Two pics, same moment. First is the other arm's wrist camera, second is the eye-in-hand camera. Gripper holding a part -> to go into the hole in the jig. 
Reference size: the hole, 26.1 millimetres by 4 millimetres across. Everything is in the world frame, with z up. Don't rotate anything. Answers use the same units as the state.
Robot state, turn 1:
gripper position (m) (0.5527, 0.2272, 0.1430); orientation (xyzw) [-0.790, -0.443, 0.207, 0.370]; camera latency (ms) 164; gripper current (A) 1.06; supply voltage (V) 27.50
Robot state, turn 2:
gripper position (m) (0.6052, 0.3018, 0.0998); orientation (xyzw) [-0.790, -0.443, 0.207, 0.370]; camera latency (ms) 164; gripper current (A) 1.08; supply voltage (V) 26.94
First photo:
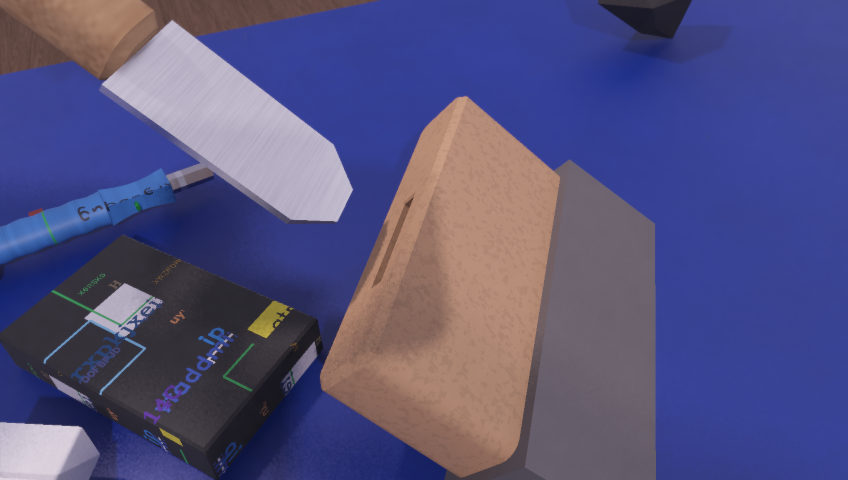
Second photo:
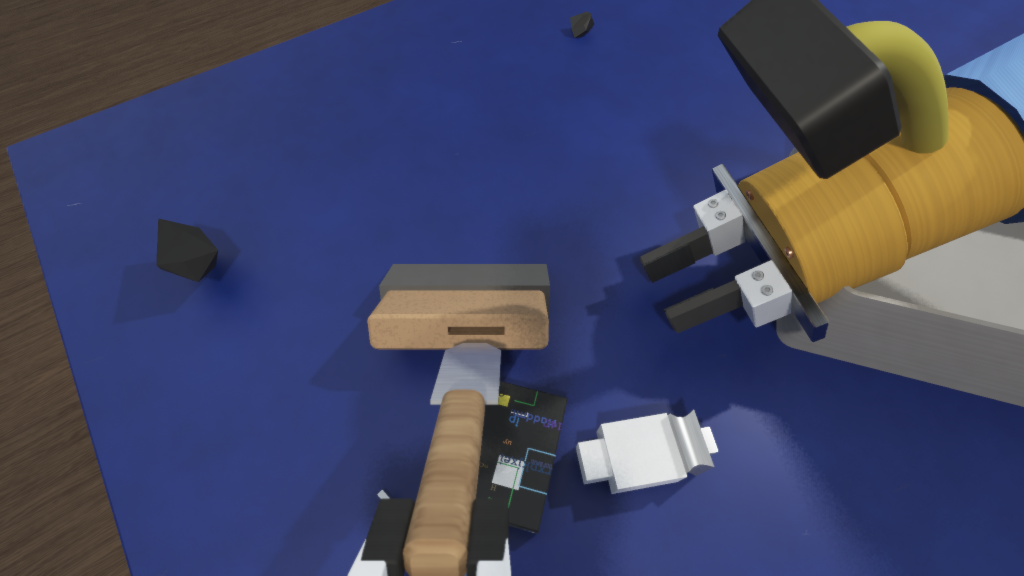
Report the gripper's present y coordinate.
0.3018 m

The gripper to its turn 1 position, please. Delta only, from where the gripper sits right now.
(-0.0525, -0.0746, 0.0432)

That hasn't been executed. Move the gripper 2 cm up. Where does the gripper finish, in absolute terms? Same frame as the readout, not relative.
(0.6052, 0.3018, 0.1198)
